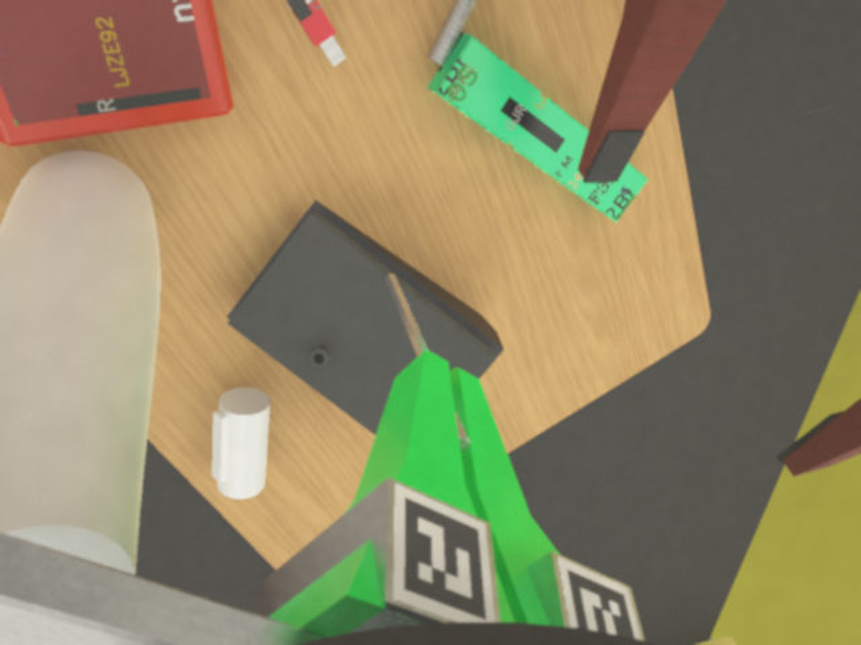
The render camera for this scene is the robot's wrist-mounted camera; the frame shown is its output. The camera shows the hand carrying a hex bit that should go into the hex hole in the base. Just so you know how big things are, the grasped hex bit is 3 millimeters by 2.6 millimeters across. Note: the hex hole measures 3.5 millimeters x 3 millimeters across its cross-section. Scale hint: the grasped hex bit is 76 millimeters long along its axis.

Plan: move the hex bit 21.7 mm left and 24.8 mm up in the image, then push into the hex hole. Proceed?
No. That move goes the wrong way. Swing the hex bit's back end 13° left and 14° up in the image, pivoting on its tip. Turn it 3° clockwise, as seen from its back end. Move the hex bit 21.7 mm left and 24.8 mm down in the image. Then guide it straight in.

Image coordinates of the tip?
(390, 278)

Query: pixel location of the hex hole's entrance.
(318, 358)

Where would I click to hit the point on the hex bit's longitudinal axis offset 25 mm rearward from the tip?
(407, 317)

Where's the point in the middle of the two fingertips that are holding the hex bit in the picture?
(437, 375)

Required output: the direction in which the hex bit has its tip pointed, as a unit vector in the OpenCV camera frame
[-0.21, -0.43, 0.88]

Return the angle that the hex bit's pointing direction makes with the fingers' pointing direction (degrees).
18

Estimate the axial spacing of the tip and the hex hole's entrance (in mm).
8.2

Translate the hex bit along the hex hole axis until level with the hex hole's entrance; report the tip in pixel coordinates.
(392, 274)

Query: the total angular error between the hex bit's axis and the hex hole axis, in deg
20
